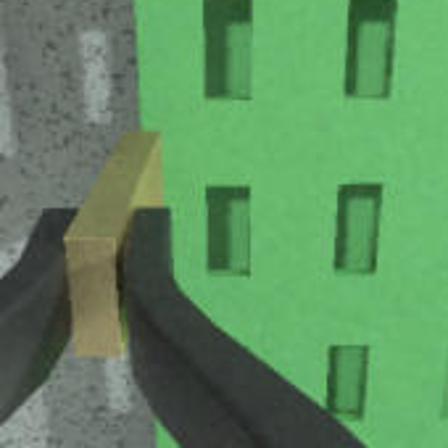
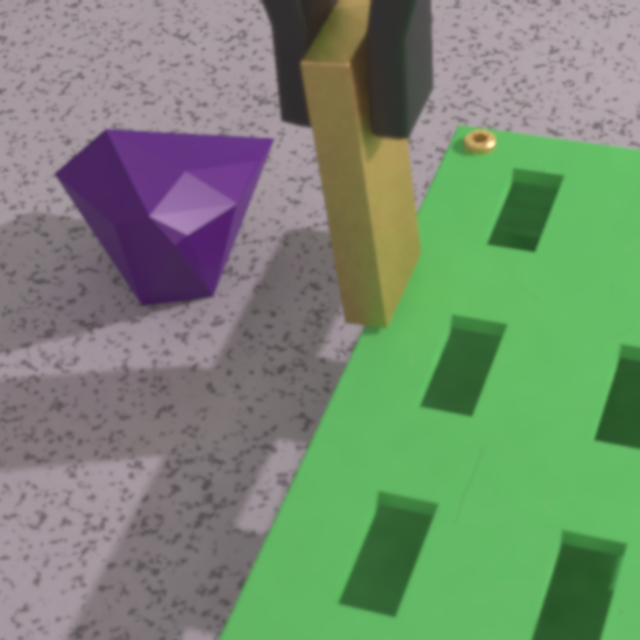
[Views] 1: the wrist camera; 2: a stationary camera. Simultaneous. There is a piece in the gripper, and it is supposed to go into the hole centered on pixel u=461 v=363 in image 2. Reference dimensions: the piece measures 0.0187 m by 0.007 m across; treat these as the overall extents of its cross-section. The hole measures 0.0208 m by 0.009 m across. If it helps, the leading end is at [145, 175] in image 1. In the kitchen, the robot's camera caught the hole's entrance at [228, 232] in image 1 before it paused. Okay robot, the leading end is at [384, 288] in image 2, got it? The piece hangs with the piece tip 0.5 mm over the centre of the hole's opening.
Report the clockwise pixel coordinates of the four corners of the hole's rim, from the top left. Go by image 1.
[205, 185], [250, 185], [250, 276], [207, 277]
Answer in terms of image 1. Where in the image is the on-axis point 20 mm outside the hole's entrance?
[232, 280]
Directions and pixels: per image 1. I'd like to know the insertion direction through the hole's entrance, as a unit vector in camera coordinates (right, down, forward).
[-0.01, -0.38, 0.93]
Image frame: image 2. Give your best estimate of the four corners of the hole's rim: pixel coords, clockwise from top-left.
[451, 314], [507, 323], [472, 417], [413, 405]
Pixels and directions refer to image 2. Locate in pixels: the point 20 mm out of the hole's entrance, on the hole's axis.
[460, 264]
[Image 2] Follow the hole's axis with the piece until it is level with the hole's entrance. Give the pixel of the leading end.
[384, 290]
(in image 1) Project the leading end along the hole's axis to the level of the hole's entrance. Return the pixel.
[145, 174]
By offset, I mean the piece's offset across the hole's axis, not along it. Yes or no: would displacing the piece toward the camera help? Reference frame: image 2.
Yes
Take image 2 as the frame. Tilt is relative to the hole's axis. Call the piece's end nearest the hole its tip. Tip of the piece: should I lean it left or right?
Left.
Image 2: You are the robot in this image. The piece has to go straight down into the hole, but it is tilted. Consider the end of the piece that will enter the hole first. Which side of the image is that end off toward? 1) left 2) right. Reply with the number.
2
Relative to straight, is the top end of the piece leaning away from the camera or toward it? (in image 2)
It leans 2 degrees away from the camera.
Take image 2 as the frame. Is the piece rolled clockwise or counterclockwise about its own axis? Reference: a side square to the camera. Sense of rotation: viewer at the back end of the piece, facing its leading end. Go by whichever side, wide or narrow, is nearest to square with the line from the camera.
Clockwise
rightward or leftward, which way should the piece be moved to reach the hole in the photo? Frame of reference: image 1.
rightward
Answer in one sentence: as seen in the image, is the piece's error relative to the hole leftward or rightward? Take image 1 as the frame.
Its error is leftward.
